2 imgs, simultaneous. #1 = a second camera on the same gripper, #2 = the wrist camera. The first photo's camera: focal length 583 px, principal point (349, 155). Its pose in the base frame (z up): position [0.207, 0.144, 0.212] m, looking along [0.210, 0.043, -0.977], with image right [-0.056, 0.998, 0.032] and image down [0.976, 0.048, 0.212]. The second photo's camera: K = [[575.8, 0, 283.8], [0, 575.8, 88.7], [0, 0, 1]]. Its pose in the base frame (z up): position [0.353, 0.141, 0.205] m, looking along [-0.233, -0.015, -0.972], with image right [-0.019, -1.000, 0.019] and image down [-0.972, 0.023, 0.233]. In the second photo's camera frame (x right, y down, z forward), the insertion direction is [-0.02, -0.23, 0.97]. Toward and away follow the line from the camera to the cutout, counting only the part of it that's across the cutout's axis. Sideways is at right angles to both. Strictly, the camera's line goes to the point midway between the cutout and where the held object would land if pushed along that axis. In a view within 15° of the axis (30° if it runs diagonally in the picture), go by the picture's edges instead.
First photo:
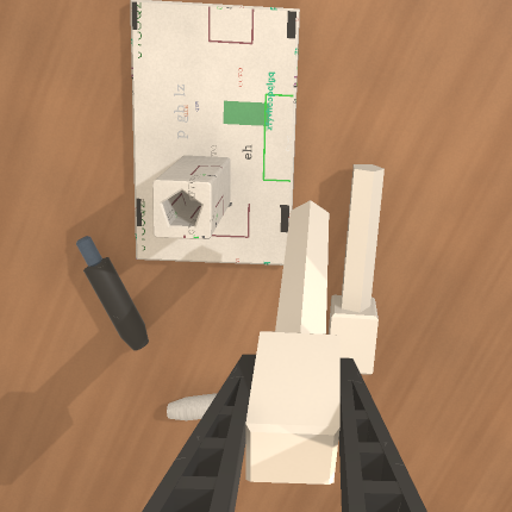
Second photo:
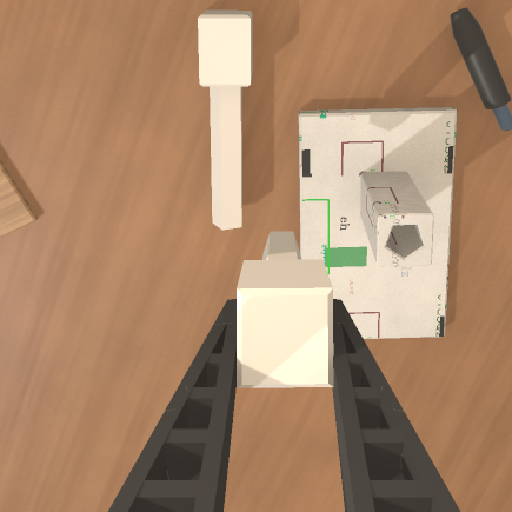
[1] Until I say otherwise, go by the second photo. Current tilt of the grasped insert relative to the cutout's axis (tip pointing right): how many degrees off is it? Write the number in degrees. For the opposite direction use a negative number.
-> -4
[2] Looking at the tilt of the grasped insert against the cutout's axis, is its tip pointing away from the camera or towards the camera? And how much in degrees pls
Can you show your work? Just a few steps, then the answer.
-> If it were straight, the grasped insert would be seen about 29° from end-on
It's seen about 12° from end-on
Its tail end leans 29 - 12 = 17° towards the camera, so its tip points away from the camera
So: away, 17°
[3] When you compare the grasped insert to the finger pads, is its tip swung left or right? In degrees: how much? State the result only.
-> left, 1°
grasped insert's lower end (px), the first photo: (309, 216)
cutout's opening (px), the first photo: (181, 210)
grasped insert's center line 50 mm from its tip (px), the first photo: (299, 344)
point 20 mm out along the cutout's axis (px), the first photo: (163, 233)
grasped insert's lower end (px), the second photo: (281, 247)
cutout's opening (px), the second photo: (405, 240)
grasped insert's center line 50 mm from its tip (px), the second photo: (283, 293)
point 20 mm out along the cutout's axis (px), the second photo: (421, 275)
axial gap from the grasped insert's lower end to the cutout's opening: 1.6 mm
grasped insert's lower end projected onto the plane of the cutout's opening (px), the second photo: (281, 244)
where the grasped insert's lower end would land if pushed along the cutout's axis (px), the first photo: (309, 215)
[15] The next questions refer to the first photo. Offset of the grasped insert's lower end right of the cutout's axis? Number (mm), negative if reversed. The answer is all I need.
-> 35.9
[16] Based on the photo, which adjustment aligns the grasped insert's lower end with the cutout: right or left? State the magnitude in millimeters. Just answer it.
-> left, 35.9 mm
